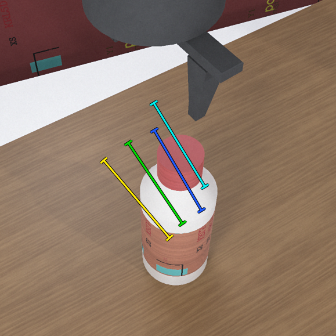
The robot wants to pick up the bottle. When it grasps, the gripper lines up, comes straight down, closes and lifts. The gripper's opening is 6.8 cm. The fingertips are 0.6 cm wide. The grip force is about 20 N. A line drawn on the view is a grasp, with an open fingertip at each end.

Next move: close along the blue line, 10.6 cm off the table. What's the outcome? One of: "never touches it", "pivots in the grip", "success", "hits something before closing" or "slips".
success
